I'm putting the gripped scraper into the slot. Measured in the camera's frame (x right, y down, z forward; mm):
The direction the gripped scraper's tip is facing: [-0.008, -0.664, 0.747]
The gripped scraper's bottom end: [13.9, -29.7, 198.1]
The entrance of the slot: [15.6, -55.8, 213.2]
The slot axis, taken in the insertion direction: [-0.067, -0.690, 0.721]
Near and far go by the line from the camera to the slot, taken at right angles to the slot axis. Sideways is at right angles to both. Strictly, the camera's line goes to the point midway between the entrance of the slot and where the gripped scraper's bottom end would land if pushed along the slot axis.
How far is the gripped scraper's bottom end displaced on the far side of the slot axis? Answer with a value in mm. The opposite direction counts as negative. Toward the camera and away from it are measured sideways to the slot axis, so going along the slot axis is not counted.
7.4

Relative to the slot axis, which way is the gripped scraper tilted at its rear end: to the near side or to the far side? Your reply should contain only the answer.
near side

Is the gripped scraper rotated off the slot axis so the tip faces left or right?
right

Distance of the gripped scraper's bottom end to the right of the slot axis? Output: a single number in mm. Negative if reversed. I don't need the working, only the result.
-5.5
